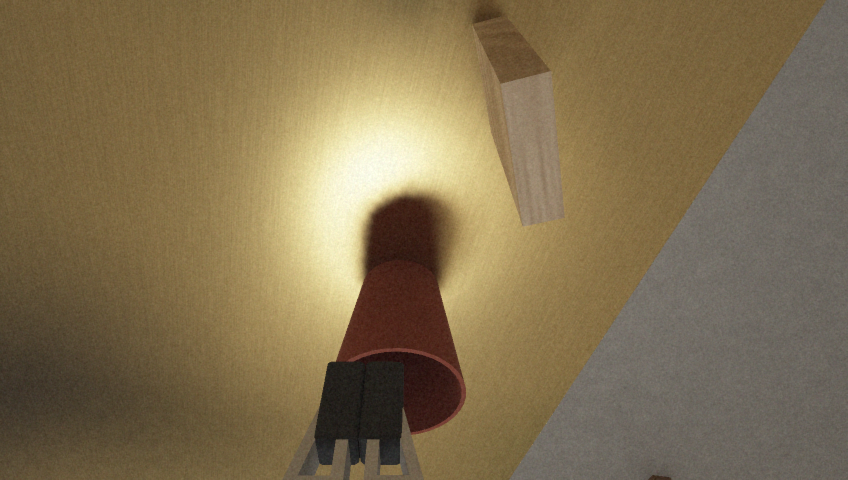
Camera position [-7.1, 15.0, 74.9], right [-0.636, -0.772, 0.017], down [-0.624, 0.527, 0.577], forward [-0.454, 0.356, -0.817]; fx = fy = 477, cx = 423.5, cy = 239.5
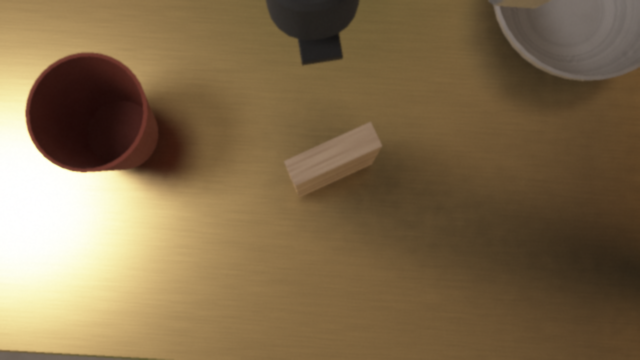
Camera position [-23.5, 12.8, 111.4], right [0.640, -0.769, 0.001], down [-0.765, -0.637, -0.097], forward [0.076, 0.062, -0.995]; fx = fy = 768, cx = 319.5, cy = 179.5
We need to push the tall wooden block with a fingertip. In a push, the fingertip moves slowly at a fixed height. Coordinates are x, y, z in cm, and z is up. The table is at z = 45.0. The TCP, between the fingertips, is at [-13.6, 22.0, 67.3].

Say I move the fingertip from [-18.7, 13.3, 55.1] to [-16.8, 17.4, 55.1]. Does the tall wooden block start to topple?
Yes.
